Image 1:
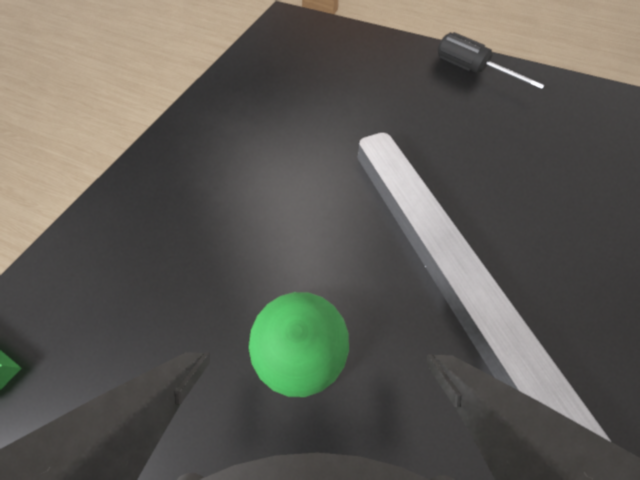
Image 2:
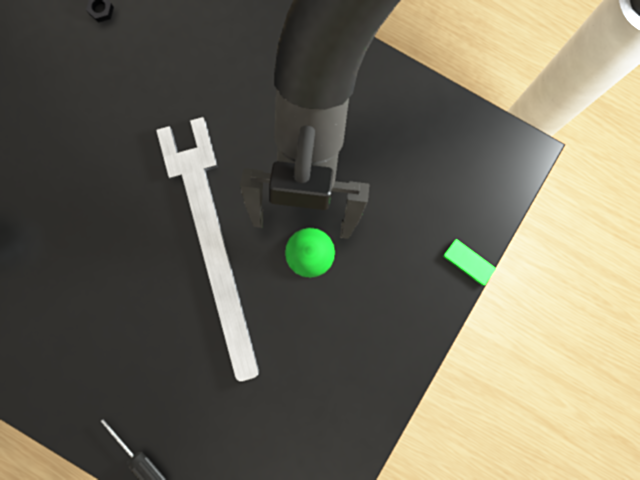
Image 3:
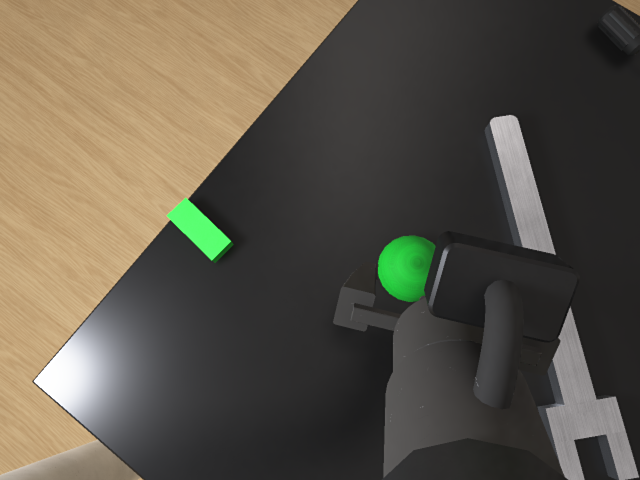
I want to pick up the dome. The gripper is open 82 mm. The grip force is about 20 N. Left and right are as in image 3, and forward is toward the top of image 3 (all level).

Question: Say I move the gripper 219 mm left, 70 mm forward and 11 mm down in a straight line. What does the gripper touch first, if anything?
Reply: Nothing
